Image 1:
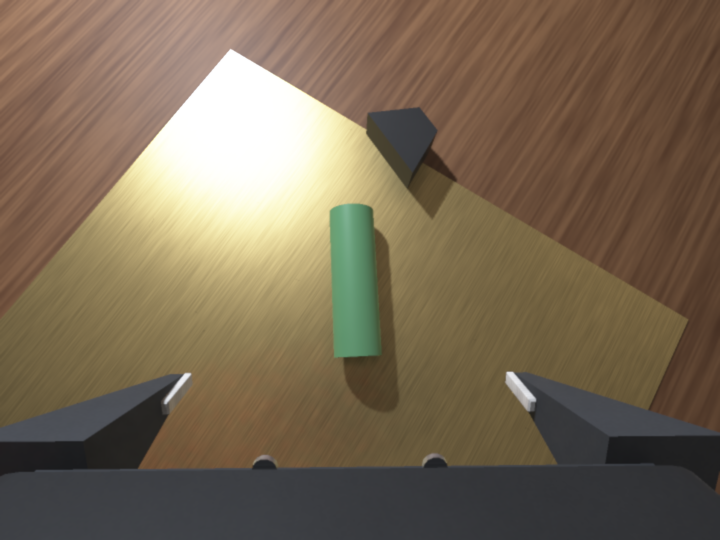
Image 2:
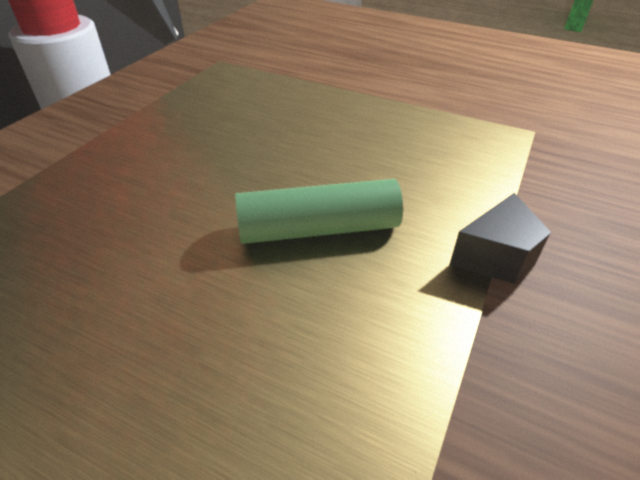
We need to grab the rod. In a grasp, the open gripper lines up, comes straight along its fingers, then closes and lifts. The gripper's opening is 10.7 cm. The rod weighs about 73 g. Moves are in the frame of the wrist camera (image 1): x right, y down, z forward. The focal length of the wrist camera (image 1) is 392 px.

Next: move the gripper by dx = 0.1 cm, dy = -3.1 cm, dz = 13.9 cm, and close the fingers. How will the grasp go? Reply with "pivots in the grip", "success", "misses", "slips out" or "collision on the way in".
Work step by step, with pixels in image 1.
Open fingertips: (279, 278) and (433, 278)
Their height above the table: 1.7 cm
Way in: clear.
The fingers overlap it by 1.8 cm from their tips.
Width at the pads: 3.1 cm
Once gripped, the pads press on it about 5° from head-on.
Weight: about 73 g
Center of mass: (354, 281)
The pads can hold that.
Answer: success

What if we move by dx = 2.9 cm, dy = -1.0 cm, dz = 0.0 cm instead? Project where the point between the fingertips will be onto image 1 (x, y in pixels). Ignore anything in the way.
(434, 347)

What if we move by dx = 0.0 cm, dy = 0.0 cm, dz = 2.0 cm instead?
(352, 364)
